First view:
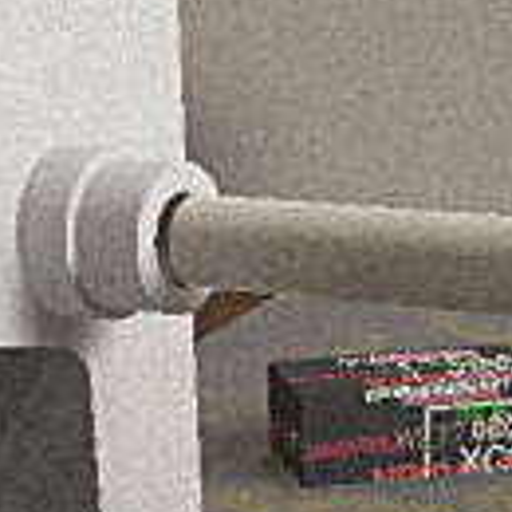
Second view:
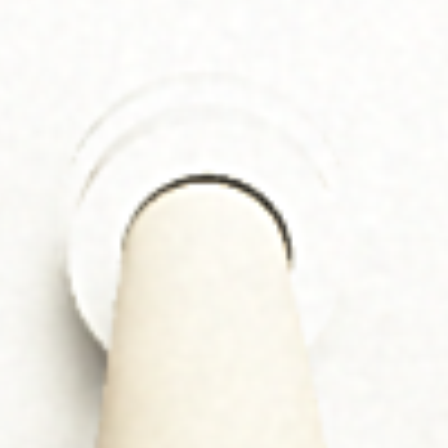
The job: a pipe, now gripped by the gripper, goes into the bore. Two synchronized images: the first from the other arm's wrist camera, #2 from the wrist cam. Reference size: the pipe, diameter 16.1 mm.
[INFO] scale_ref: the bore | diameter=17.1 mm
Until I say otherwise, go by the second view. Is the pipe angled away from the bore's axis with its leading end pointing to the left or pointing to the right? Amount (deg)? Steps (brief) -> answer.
Leading end at (203, 264)
50 mm back along its center line: (209, 408)
If it were straight, that would be at (209, 408)
The difference has a component of 0.0 px to the left
At about 13.32 px/mm, that's 0.0 / 13.32 = 0.0 mm
Its tail end leans asin(0.0 / 50) = 0° that way
Answer: 0°

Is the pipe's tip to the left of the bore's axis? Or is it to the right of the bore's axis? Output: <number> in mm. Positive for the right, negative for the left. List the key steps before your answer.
Leading end at (203, 264), bore at (206, 258)
Gap along the axis ≈ 2.8 mm
Pushed straight in, it lands at (203, 258)
Its miss has a component of 2.9 px to the left
Scale that way ≈ 10.18 px/mm
Offset = 2.9 / 10.18 = 0.3 mm
Answer: -0.3
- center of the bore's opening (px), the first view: (182, 239)
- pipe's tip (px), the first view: (195, 240)
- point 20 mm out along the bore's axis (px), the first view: (280, 247)
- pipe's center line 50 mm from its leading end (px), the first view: (451, 261)
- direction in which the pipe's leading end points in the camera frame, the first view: [-0.91, -0.11, 0.39]
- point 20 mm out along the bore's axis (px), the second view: (208, 305)
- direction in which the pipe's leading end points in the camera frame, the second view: [-0.04, -0.38, 0.92]
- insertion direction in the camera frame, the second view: [-0.04, -0.38, 0.92]
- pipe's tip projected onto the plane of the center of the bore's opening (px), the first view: (181, 239)
